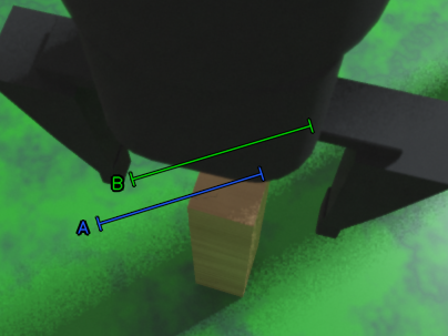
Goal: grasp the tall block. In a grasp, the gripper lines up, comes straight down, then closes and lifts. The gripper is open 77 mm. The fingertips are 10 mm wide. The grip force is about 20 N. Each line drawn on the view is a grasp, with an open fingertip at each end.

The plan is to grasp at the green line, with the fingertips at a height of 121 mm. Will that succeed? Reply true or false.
false
